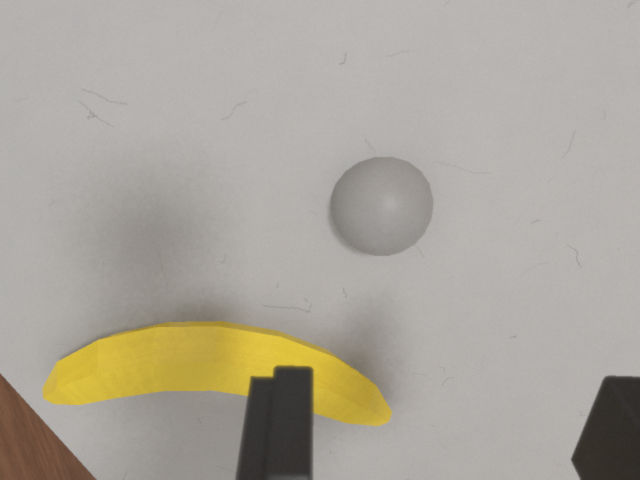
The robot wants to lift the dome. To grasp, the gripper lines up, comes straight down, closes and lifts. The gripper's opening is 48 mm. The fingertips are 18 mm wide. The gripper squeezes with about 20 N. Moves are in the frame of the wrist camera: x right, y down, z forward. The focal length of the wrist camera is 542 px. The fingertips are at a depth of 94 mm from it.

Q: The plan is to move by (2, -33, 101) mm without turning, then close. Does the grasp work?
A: Yes

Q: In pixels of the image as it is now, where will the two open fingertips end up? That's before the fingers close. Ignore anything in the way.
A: (320, 232) and (453, 237)

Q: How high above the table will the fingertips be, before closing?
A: 2 mm

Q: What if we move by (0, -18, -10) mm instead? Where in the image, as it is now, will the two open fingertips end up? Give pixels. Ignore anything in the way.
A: (310, 316) and (615, 327)

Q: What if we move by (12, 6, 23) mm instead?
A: (370, 403) and (591, 410)

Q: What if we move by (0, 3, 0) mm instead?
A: (311, 431) and (586, 439)

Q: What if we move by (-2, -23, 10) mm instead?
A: (300, 273) and (547, 282)

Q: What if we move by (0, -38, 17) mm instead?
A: (312, 197) and (544, 206)

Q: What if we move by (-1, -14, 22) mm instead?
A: (306, 312) and (528, 319)

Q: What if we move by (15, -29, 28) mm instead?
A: (379, 241) and (589, 249)

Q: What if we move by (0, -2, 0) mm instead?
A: (311, 400) and (584, 408)
